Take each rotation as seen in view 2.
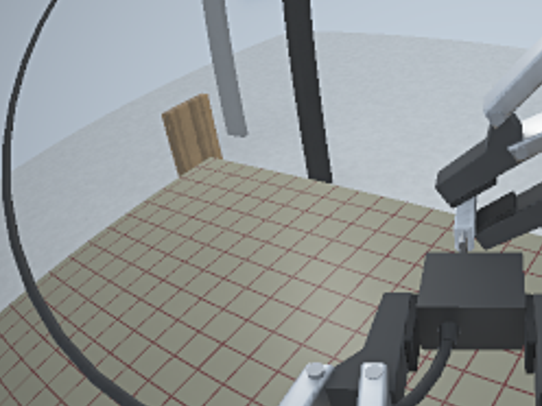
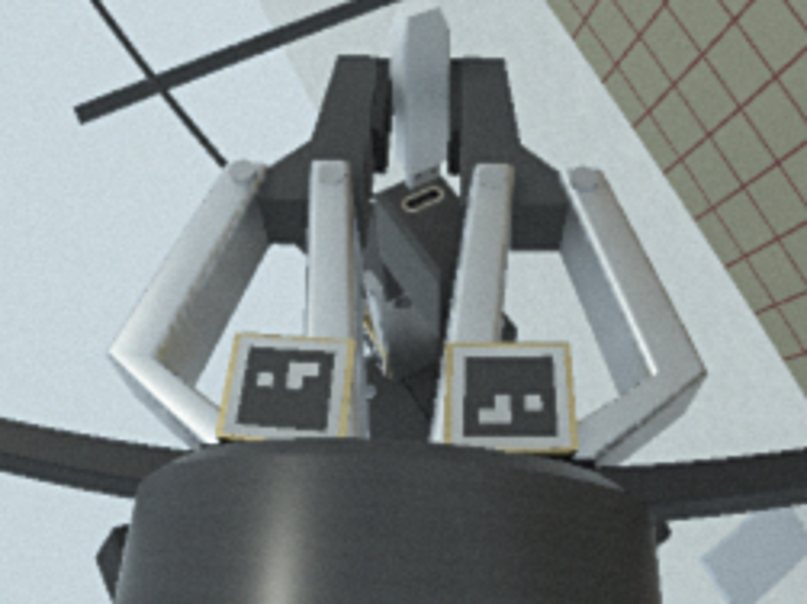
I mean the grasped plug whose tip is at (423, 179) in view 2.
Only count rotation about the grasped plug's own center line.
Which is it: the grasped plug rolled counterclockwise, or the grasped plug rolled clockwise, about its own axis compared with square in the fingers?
counterclockwise
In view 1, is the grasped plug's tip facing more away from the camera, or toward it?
toward
